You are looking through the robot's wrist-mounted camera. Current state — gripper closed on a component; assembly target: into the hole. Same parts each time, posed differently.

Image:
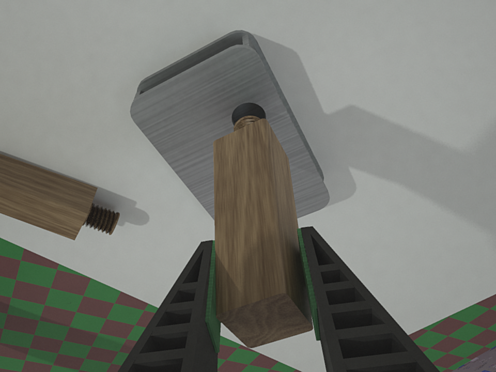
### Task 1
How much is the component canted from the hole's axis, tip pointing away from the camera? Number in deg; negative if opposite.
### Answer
0
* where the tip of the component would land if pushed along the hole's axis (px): (248, 118)
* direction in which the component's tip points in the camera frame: [-0.04, -0.64, 0.76]

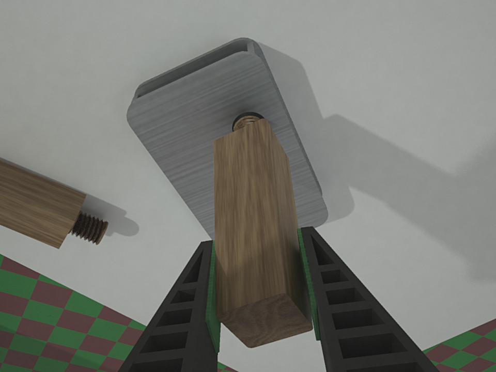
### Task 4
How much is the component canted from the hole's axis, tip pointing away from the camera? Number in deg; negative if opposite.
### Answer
-2
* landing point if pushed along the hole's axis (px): (249, 128)
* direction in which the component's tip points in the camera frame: [-0.04, -0.64, 0.76]

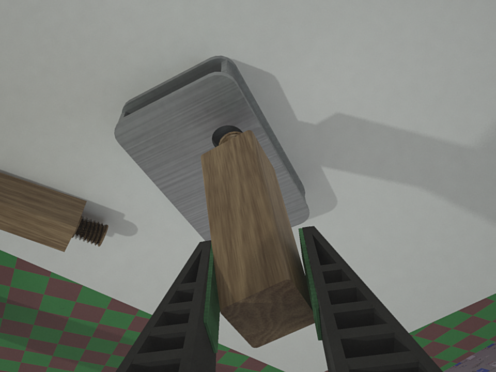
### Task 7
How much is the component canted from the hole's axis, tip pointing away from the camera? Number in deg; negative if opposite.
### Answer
7
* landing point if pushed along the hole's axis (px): (234, 132)
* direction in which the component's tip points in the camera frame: [-0.13, -0.55, 0.83]

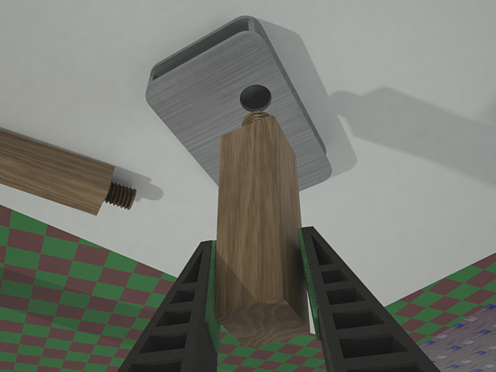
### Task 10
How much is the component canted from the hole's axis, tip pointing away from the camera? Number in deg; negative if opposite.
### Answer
3
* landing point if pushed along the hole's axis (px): (254, 91)
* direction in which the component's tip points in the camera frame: [0.01, -0.67, 0.74]

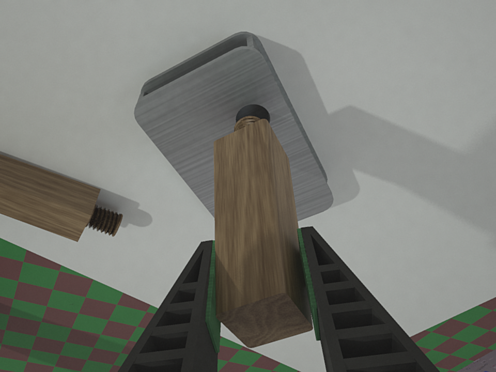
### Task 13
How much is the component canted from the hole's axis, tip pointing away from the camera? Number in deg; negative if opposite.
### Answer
0
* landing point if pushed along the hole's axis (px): (249, 119)
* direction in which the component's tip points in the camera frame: [-0.04, -0.64, 0.77]

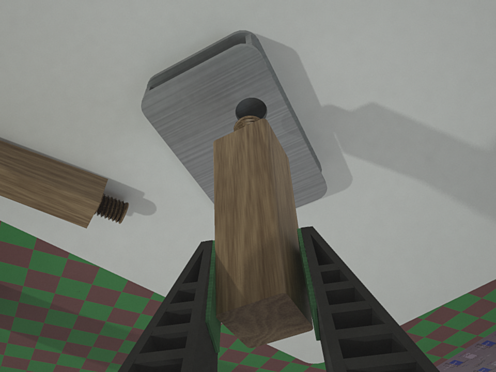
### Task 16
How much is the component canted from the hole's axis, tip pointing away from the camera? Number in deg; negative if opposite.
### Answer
0
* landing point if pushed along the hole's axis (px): (247, 103)
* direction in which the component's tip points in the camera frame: [-0.04, -0.64, 0.76]
